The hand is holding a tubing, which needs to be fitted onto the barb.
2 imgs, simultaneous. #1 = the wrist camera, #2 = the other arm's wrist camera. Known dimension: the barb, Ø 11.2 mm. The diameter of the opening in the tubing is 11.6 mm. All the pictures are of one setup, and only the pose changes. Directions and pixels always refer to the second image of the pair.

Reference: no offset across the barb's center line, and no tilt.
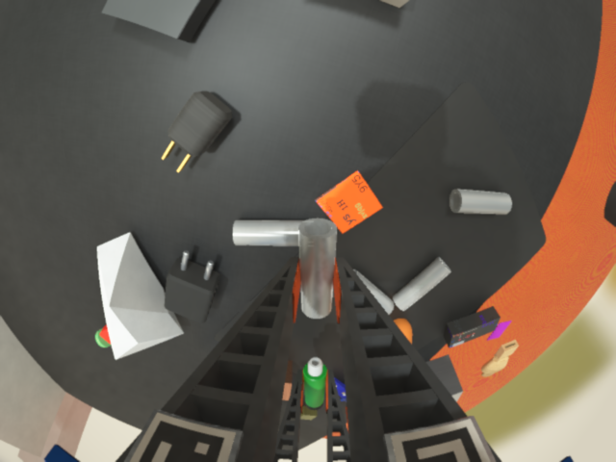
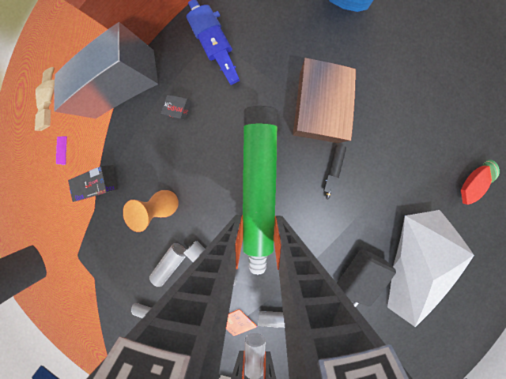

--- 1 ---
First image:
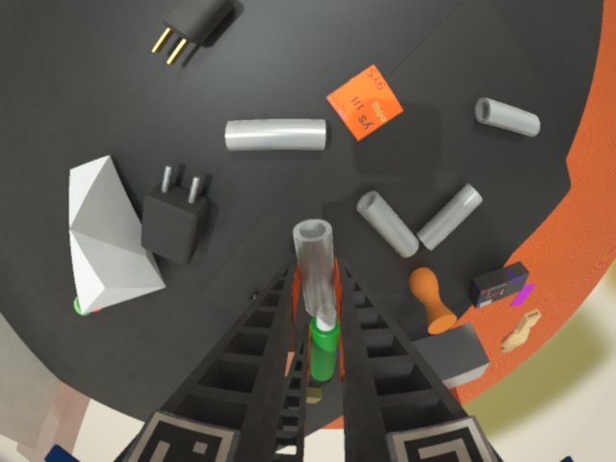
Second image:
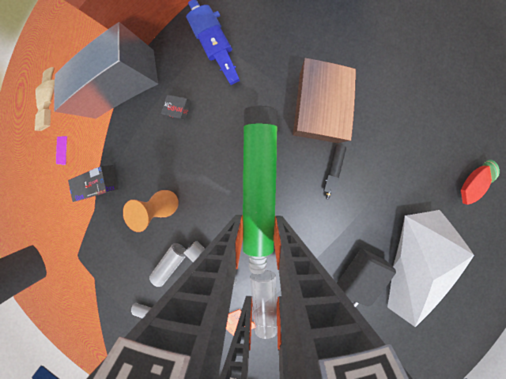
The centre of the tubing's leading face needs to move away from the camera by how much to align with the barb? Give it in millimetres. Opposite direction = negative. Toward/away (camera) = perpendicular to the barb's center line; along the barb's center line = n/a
+0.2
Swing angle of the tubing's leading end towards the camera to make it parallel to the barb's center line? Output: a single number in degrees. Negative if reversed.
0
